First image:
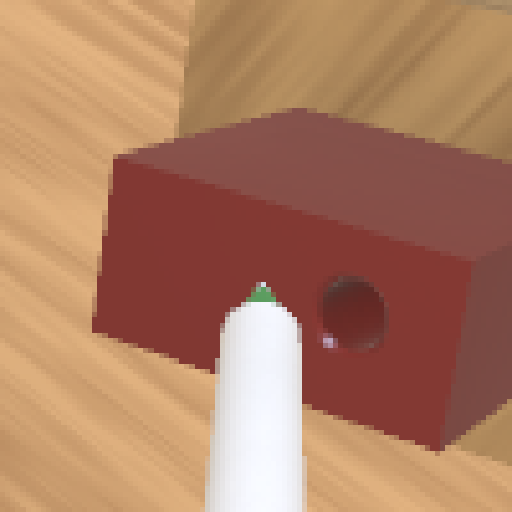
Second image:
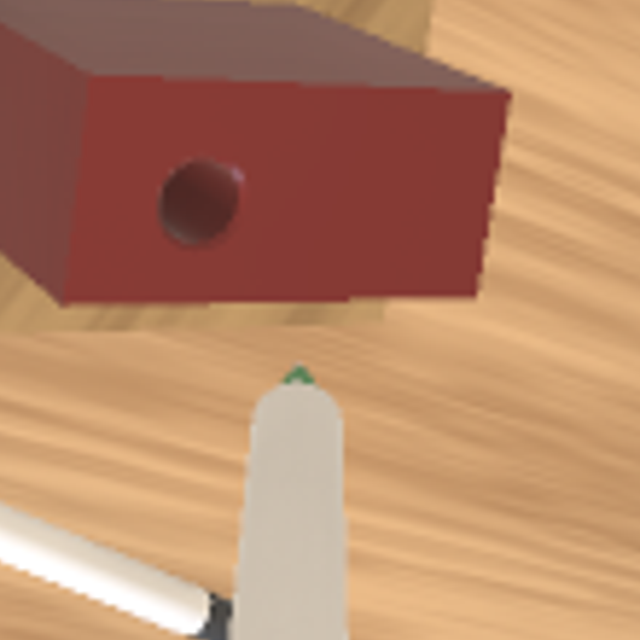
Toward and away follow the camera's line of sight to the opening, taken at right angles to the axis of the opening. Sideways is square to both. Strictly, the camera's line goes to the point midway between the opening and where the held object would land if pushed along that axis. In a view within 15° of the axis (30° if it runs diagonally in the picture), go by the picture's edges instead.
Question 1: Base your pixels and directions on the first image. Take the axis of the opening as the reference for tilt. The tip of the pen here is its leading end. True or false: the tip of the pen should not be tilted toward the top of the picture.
True
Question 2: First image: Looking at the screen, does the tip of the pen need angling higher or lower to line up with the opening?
Lower
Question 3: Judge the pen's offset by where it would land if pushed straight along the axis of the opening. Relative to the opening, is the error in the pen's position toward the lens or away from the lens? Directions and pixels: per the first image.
Toward the lens
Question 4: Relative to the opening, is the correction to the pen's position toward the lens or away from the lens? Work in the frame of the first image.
Away from the lens
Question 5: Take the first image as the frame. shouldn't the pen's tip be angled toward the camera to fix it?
yes
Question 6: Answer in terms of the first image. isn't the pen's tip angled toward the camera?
no
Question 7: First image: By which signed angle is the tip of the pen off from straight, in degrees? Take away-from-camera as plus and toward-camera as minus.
+23.3°
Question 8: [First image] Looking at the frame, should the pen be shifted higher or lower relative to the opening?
Lower
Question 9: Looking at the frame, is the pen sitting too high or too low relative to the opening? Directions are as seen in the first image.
Too high
